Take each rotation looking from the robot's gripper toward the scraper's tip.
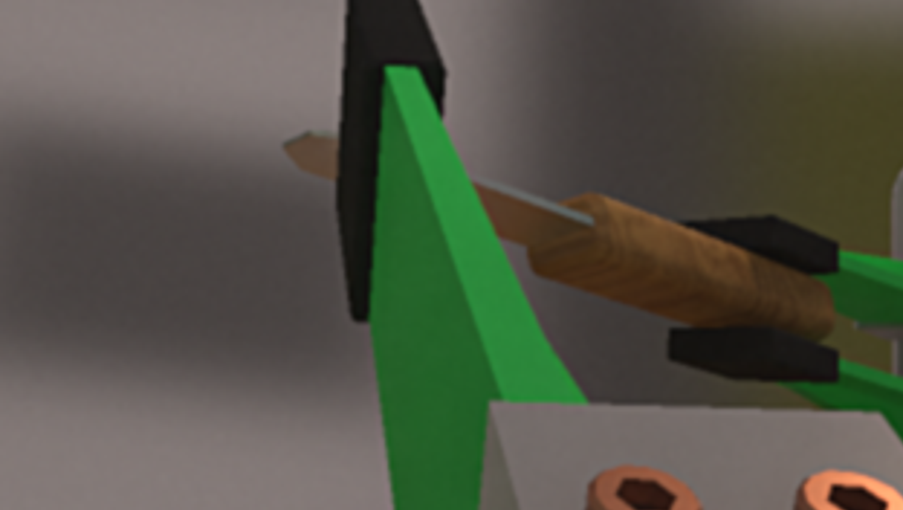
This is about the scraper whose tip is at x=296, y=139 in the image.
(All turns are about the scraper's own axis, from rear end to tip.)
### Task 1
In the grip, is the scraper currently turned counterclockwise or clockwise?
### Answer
Clockwise

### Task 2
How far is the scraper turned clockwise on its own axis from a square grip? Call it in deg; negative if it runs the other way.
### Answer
11.3
